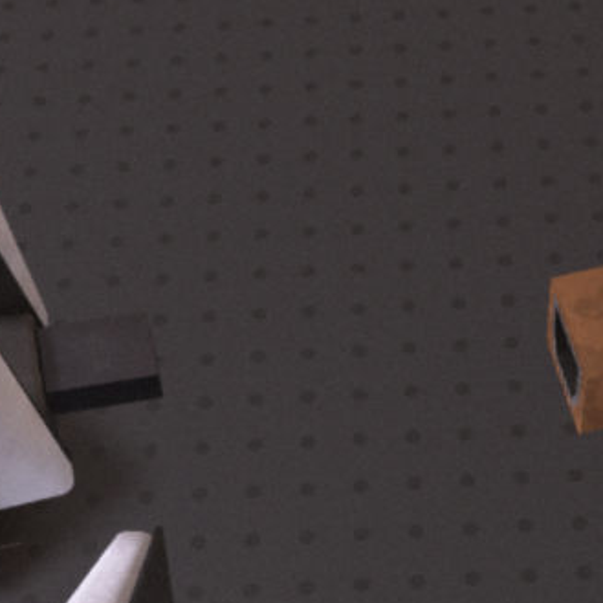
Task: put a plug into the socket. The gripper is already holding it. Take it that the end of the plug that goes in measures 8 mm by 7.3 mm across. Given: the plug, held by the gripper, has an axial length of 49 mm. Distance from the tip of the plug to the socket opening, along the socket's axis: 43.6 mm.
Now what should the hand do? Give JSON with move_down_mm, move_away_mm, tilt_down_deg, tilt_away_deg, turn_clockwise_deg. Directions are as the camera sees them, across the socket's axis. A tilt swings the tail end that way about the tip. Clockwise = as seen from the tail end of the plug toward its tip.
{"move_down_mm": 9.7, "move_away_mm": -7.2, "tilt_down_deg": 4, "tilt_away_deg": 6, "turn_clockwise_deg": -4}

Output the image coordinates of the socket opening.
[565, 357]

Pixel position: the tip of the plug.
[156, 359]

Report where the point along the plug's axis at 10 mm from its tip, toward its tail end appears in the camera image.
[64, 374]

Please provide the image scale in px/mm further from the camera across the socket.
1.8

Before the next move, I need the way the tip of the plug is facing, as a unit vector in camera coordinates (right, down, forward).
[0.97, -0.18, 0.19]

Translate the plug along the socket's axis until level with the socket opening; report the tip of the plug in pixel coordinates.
[535, 273]
